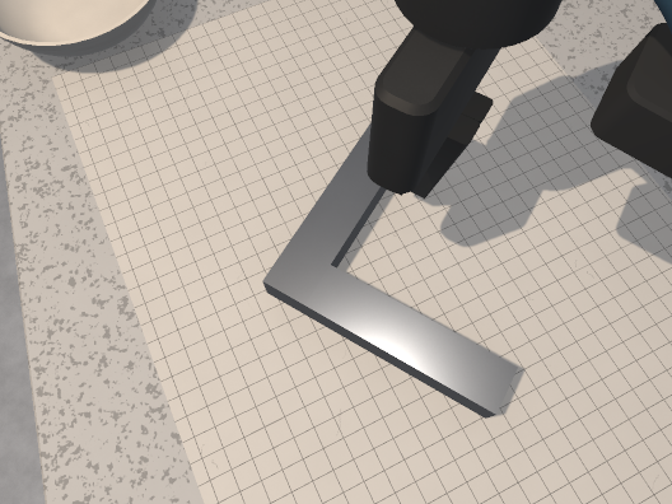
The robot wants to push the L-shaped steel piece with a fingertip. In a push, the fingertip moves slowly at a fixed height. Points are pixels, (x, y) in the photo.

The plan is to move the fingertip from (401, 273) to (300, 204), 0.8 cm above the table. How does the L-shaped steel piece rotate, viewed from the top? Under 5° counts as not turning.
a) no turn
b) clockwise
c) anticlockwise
a
